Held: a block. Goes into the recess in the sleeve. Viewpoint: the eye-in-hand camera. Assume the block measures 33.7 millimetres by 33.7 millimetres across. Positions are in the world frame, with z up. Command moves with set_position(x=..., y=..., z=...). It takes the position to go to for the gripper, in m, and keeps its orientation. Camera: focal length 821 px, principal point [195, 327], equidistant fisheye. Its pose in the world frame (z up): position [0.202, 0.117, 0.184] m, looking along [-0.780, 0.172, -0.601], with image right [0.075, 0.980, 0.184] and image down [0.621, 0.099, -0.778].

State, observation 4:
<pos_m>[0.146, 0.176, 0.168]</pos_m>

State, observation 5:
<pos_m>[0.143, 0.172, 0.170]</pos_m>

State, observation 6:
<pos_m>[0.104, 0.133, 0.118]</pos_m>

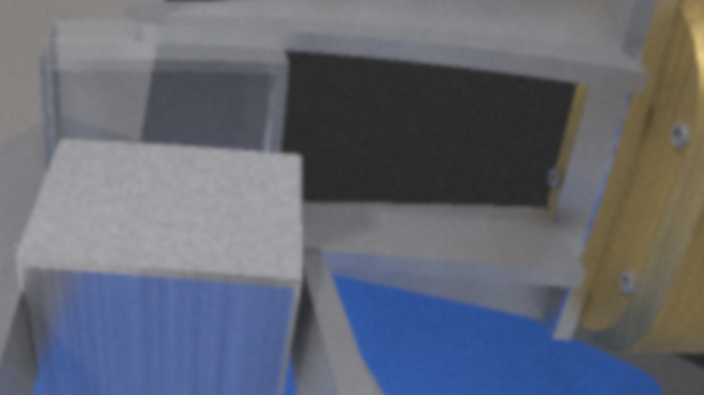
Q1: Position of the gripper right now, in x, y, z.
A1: [0.104, 0.133, 0.118]

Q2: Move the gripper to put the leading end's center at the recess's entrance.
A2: set_position(x=0.079, y=0.132, z=0.116)

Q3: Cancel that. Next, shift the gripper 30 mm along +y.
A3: set_position(x=0.104, y=0.163, z=0.118)
